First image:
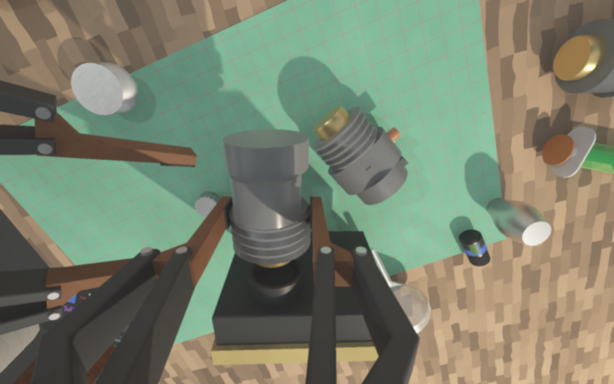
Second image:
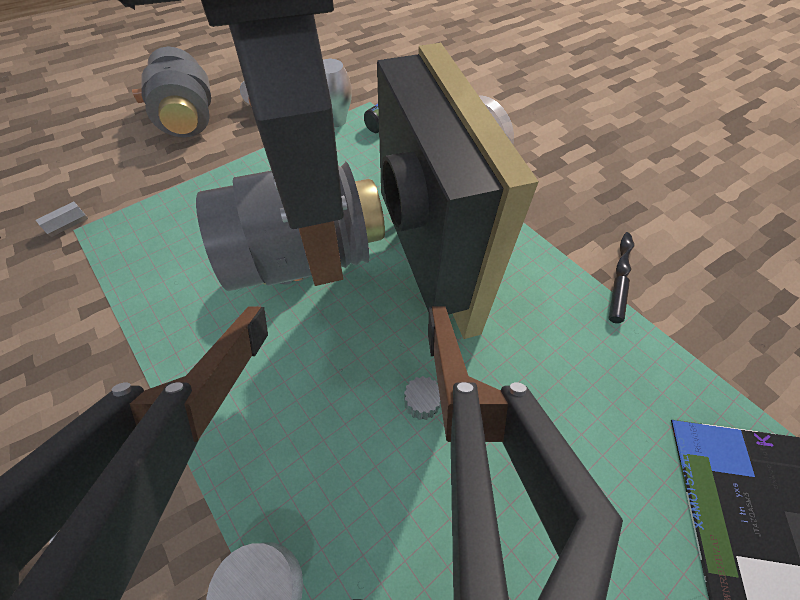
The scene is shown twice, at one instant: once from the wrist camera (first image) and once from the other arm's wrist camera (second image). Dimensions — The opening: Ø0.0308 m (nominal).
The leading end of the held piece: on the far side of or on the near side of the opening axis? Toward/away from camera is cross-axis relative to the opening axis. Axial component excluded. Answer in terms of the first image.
Far side
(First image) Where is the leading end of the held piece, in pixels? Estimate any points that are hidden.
(273, 253)
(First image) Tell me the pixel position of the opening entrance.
(276, 268)
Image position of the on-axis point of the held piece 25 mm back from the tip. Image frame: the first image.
(271, 221)
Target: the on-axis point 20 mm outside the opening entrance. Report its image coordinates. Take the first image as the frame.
(275, 243)
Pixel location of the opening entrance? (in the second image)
(391, 194)
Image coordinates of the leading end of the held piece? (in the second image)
(377, 209)
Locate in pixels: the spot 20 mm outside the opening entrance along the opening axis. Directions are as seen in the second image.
(352, 202)
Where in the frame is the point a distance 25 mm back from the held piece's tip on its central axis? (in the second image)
(327, 219)
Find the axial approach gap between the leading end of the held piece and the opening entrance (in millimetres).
8.3 mm
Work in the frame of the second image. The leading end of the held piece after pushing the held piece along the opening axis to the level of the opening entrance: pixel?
(393, 206)
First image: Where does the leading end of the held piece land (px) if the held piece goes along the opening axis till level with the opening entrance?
(273, 263)
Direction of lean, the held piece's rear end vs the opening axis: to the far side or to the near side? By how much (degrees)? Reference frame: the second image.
0 degrees
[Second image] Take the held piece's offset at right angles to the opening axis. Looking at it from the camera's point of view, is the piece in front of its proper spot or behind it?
behind
